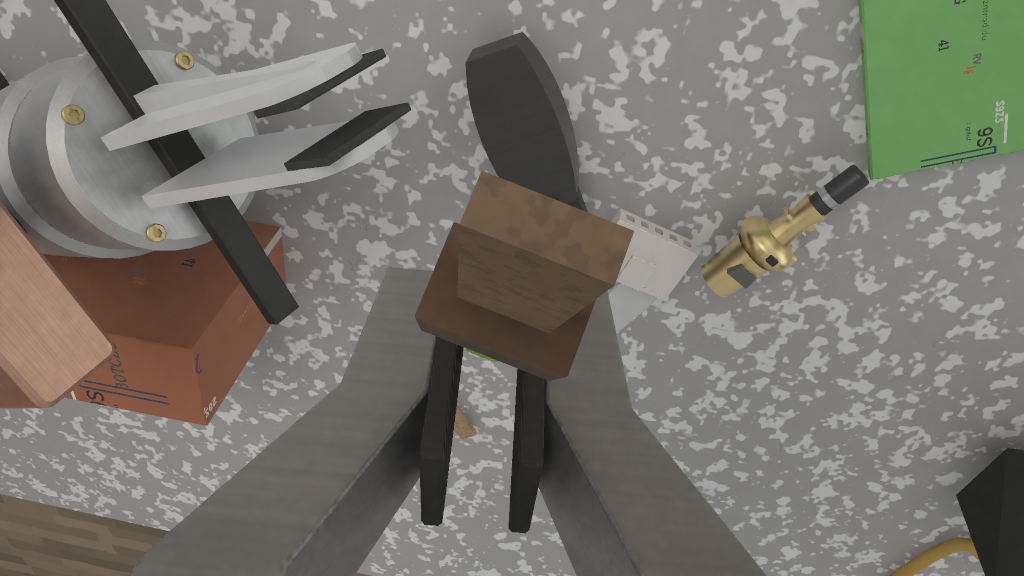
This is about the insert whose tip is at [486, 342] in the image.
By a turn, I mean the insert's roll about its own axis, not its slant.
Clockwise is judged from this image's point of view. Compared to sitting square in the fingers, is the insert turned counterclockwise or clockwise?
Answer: Clockwise
